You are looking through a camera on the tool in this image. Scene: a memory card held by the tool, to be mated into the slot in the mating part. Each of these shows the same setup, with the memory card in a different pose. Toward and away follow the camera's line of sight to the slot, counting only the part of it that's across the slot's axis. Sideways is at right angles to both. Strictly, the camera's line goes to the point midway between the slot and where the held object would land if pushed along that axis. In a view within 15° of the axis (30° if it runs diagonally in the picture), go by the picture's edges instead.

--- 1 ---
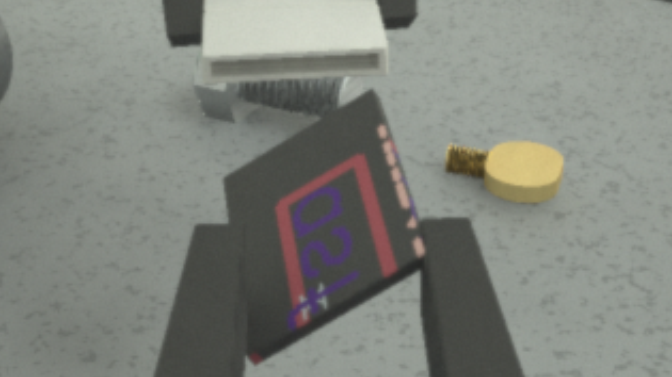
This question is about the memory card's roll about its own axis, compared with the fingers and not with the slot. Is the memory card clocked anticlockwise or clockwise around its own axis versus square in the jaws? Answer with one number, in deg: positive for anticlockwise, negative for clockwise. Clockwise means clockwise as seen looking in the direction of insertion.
+30
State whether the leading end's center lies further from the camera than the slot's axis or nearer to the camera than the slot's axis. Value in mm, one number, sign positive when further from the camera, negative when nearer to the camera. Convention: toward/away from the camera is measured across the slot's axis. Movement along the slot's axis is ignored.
+3
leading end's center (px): x=300, y=137
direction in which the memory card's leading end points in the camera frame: [-0.15, -0.42, 0.90]
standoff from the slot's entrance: 14 mm

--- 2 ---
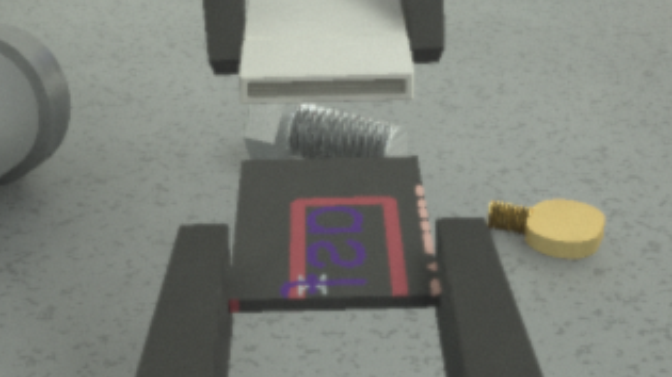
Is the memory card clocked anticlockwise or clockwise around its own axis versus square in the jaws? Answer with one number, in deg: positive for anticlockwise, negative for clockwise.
0
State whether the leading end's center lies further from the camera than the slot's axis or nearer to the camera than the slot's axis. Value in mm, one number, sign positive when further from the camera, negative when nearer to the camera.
0
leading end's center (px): x=329, y=164
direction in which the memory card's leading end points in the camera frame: [-0.01, -0.26, 0.97]
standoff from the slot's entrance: 24 mm

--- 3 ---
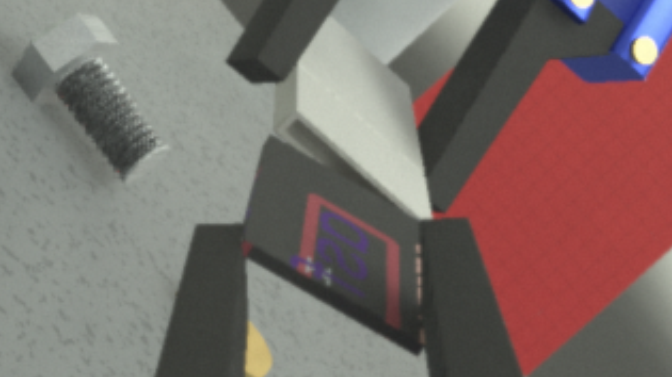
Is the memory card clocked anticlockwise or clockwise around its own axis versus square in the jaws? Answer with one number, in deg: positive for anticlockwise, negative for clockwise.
-32
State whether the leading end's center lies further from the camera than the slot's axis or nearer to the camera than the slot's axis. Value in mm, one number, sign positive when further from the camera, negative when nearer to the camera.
-2
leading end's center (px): x=341, y=183
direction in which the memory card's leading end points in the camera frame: [0.06, -0.16, 0.99]
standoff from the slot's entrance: 4 mm

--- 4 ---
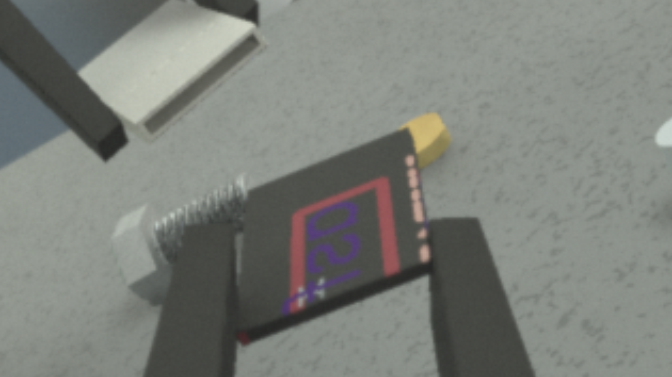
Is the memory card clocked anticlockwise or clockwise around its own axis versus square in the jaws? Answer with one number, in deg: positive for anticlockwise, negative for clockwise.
+22
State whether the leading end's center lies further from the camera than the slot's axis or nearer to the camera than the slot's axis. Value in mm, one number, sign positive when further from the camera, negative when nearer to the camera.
+2
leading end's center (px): x=329, y=164
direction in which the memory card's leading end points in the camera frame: [-0.01, -0.26, 0.97]
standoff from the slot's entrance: 51 mm

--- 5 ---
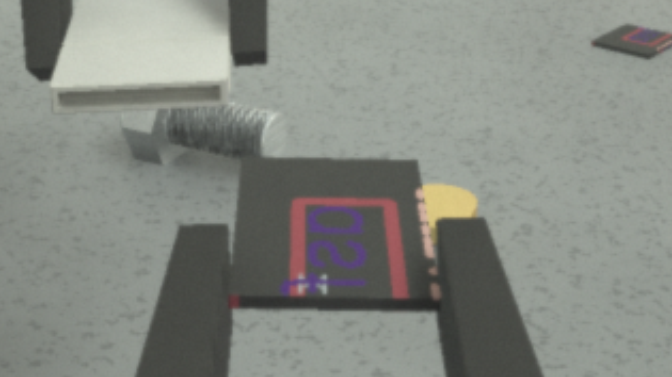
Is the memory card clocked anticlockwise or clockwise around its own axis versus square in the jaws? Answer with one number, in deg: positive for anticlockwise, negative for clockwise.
-3
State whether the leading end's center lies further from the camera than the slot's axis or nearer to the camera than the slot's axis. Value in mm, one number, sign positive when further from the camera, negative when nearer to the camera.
-2
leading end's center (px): x=329, y=164
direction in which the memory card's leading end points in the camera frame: [-0.01, -0.26, 0.97]
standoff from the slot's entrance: 22 mm

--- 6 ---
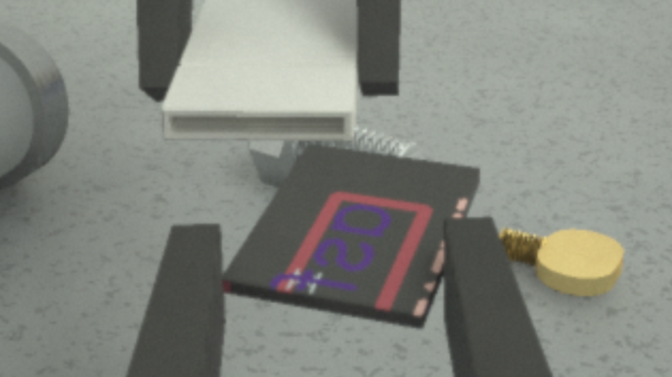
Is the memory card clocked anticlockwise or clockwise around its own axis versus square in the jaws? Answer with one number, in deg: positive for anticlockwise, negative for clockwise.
0
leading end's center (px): x=393, y=161
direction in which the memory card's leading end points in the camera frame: [0.32, -0.29, 0.90]
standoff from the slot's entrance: 6 mm

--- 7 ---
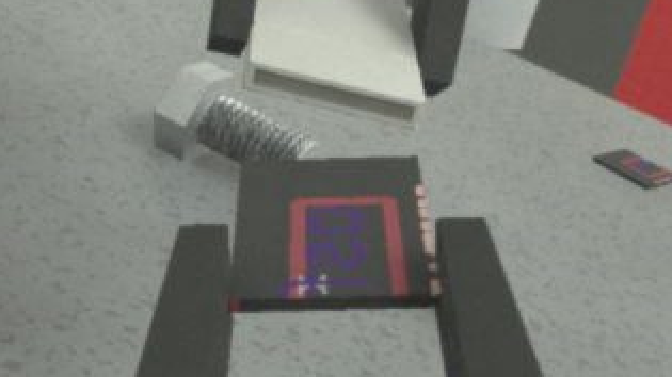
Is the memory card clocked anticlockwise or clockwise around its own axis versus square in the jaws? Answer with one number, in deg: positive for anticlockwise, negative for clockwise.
0
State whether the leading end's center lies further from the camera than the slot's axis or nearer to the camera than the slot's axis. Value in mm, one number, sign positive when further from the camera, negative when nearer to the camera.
+3
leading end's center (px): x=329, y=164
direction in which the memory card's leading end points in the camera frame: [-0.01, -0.26, 0.97]
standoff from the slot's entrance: 16 mm

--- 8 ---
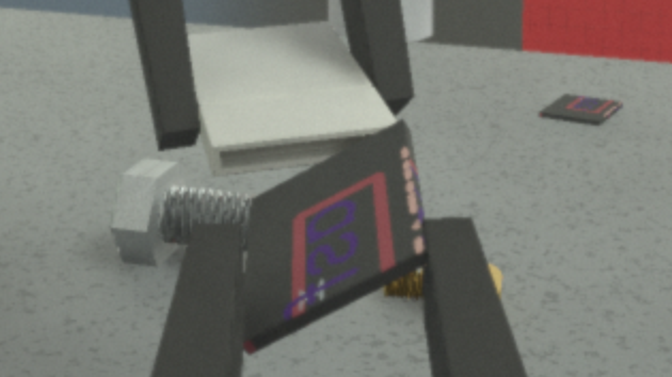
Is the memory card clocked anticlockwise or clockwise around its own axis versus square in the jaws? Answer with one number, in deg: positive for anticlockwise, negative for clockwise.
+29
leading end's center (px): x=330, y=164
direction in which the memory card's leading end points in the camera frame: [-0.01, -0.26, 0.97]
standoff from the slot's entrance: 6 mm
